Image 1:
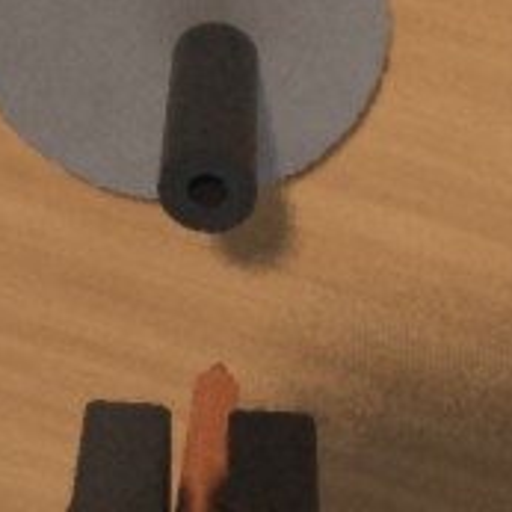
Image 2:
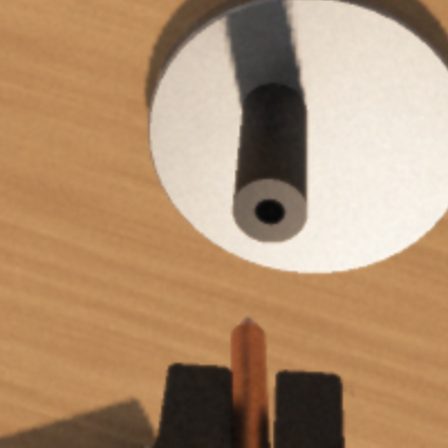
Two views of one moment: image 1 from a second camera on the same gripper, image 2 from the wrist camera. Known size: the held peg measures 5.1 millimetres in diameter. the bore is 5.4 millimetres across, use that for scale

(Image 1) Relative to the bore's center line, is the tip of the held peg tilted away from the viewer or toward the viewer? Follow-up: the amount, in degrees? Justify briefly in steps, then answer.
Tip at (219, 366)
10 mm back along its center line: (209, 440)
If it were straight, that would be at (216, 441)
The difference has a component of 0.0 px away from the viewer
At about 7.44 px/mm, that's 0.0 / 7.44 = 0.0 mm
Its rear end leans asin(0.0 / 10) = 0° that way
=> 0°
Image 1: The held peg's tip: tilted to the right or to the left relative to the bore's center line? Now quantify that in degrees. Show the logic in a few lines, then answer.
Tip at (219, 366)
10 mm back along its center line: (209, 440)
If it were straight, that would be at (216, 441)
The difference has a component of 6.7 px to the left
At about 9.46 px/mm, that's 6.7 / 9.46 = 0.7 mm
Its rear end leans asin(0.7 / 10) = 4° that way, so its tip points to the right
=> 4° right
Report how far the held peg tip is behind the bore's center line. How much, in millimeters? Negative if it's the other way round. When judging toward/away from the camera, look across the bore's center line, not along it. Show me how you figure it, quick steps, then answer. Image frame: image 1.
Image 1: tip at (219, 366), bore at (207, 191)
Image 2: tip at (247, 320), bore at (269, 211)
Let g be the gap along the axis, d the offset away from image 1's camera, and s the offset to the right in image 1
s ≈ 2.6 mm
In image 1 it looks 18.2 mm out along the axis: 0.63 g + 0.78 d - 0.01 s = 18.2
In image 2 it looks 15.1 mm out along the axis: 0.63 g - 0.78 d = 15.1
Solving: g = 26.4 mm, d = 2.0 mm
=> 2.0
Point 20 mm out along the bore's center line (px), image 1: (200, 305)
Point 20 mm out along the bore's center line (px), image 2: (265, 299)
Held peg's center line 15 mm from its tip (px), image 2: (249, 407)
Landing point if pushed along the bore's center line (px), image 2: (255, 200)
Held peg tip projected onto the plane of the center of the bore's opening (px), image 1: (226, 205)
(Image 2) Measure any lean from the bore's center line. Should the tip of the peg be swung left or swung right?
It should be swung right.
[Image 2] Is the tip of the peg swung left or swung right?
It's swung left.
